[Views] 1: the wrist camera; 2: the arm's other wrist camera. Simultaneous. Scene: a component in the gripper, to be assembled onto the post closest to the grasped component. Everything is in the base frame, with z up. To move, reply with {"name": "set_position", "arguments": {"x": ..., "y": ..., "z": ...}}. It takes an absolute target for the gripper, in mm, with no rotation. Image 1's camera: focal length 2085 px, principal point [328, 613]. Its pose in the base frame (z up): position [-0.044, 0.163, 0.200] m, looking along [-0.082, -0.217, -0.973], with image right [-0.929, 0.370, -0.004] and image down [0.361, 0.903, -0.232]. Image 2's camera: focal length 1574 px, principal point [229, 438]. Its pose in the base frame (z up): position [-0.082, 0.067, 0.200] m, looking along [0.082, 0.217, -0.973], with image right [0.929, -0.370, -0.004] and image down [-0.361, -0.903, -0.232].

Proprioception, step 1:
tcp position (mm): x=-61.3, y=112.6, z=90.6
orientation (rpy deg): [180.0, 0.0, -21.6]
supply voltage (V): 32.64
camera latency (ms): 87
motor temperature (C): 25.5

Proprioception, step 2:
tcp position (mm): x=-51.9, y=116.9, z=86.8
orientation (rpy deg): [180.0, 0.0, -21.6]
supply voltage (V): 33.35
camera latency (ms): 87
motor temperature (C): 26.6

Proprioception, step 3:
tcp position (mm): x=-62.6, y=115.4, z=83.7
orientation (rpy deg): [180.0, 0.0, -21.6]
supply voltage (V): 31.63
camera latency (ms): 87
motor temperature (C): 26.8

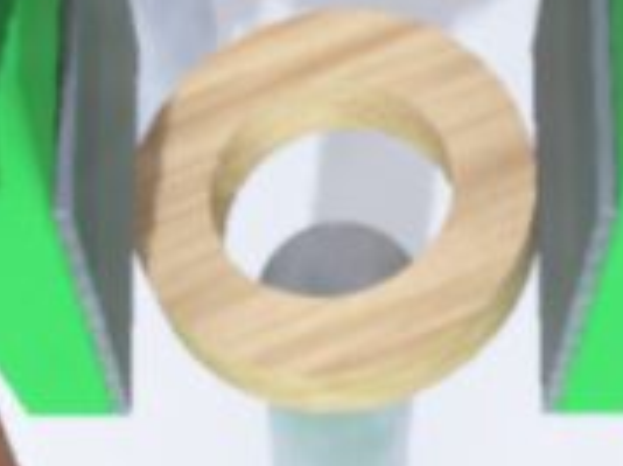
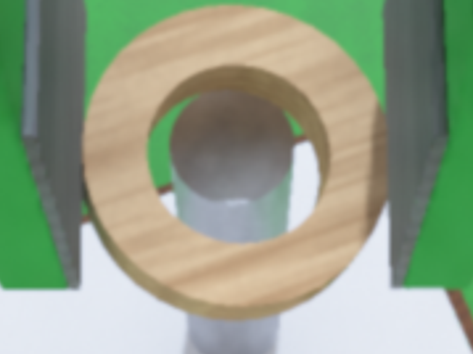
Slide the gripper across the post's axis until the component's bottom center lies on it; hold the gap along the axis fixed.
{"name": "set_position", "arguments": {"x": -61.1, "y": 118.7, "z": 83.7}}

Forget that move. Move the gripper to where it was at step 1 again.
{"name": "set_position", "arguments": {"x": -61.3, "y": 112.6, "z": 90.6}}

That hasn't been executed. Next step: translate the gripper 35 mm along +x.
{"name": "set_position", "arguments": {"x": -27.6, "y": 115.4, "z": 83.7}}
